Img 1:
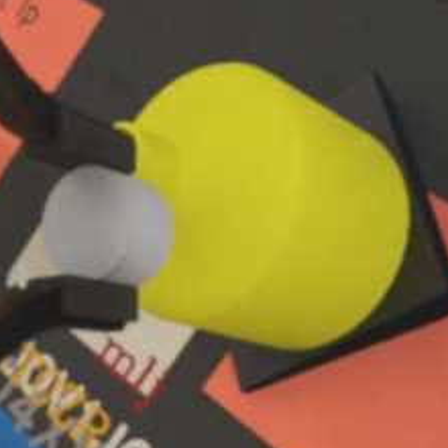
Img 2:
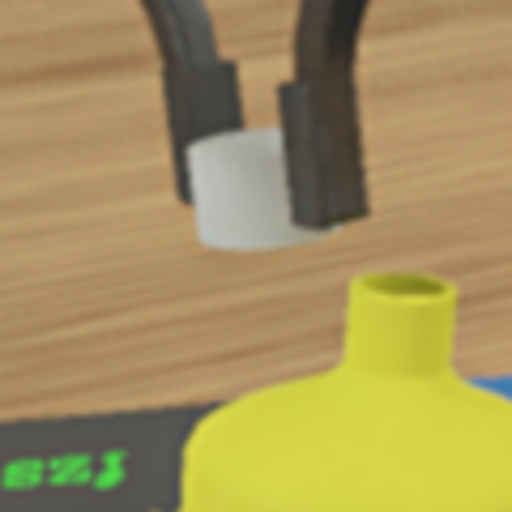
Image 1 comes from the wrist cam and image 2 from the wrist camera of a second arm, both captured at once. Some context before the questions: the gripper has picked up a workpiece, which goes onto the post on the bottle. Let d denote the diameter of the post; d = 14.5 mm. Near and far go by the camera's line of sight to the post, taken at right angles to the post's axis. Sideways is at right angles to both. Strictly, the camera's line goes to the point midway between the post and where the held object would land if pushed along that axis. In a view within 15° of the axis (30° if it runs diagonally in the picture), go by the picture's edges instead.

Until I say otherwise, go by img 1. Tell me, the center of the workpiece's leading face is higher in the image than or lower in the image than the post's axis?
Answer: lower
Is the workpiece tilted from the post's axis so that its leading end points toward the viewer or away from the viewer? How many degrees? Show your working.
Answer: If it were straight, the workpiece would be seen about 47° from end-on
It's seen about 37° from end-on
Its back end leans 47 - 37 = 10° toward the viewer, so its leading end points away from the viewer
So: 10° away
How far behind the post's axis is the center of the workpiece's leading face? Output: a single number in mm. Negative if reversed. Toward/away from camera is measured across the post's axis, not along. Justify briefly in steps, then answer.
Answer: Img 1: leading end at (128, 235), post at (114, 159)
Img 2: leading end at (272, 231), post at (404, 285)
Let g be the gap along the axis, d the offset away from img 1's camera, and s the offset downward in img 1
s ≈ 12.0 mm
In img 1 it looks -7.2 mm out along the axis: 0.75 g + 0.66 d - 0.03 s = -7.2
In img 2 it looks -18.6 mm across the axis (right is positive): 0.95 d - 0.3 s = -18.6
Solving: g = 4.8 mm, d = -15.8 mm
So: -15.8
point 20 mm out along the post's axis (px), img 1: (34, 126)
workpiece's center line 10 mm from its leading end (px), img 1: (94, 226)
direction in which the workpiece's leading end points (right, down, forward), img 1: [0.57, -0.01, 0.82]
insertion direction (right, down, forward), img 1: [0.68, 0.09, 0.73]
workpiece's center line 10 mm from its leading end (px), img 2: (264, 161)
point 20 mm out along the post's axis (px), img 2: (415, 144)
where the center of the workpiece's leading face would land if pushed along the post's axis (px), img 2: (270, 262)
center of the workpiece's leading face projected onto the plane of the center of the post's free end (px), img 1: (145, 240)
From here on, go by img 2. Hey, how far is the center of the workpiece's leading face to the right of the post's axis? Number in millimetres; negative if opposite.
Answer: -18.3
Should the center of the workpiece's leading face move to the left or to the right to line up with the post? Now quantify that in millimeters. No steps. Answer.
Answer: 18.3 mm right
